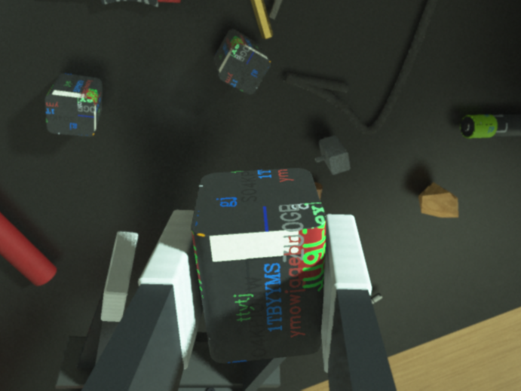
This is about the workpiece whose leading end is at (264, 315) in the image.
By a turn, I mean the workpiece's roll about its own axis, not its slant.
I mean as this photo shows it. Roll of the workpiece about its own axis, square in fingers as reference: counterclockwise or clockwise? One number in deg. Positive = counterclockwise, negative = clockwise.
+6
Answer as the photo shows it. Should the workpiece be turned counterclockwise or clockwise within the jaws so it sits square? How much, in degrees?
clockwise, 6°
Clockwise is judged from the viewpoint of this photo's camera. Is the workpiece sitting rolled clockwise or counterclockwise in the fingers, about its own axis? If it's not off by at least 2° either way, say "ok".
counterclockwise
